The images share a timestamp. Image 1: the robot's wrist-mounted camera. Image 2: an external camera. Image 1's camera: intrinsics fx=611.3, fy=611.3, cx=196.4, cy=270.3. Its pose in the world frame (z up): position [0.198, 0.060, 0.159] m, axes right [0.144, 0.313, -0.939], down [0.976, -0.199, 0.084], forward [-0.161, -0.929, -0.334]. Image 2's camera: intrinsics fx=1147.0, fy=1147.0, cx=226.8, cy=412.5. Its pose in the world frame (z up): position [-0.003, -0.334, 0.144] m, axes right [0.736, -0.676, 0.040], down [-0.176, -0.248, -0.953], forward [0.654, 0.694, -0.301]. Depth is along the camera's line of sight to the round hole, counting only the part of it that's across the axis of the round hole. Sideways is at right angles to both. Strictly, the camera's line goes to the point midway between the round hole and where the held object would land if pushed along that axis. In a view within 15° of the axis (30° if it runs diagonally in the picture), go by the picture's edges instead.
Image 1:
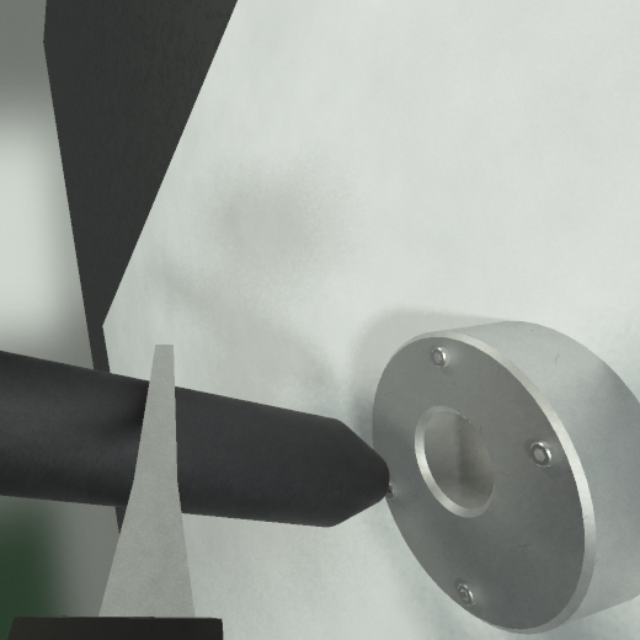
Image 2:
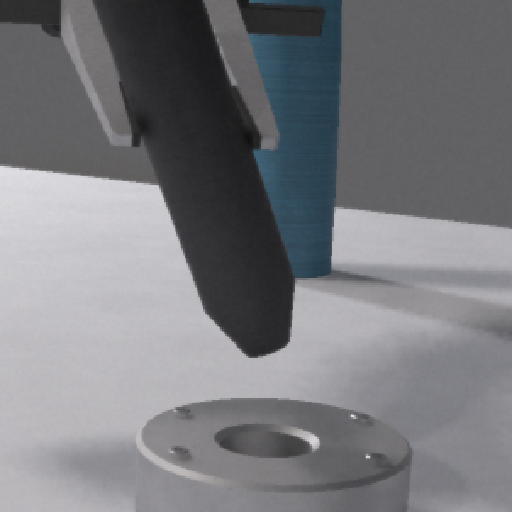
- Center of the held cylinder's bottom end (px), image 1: (370, 477)
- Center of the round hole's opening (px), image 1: (451, 460)
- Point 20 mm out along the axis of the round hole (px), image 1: (396, 473)
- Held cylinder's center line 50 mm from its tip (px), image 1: (224, 455)
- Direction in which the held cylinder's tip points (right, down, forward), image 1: [0.86, 0.26, 0.45]
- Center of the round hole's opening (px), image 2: (266, 439)
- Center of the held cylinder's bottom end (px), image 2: (267, 347)
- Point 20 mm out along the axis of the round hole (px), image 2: (270, 377)
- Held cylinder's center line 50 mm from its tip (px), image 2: (213, 189)
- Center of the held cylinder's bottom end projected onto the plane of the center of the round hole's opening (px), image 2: (262, 439)
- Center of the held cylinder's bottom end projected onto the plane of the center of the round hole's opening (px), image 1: (453, 458)

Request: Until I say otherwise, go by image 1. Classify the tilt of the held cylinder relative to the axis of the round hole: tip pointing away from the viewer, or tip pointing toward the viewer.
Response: Away

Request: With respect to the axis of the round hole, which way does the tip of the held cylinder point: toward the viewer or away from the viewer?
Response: Away

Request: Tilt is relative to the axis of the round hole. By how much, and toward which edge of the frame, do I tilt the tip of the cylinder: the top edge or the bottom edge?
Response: 14.7° toward the top edge

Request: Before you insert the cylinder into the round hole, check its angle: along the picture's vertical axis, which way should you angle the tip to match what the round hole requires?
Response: Up

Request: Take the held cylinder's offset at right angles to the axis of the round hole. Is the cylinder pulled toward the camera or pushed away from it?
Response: pulled

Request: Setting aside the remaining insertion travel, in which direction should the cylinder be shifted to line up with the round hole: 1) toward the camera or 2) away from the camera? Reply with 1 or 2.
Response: 2
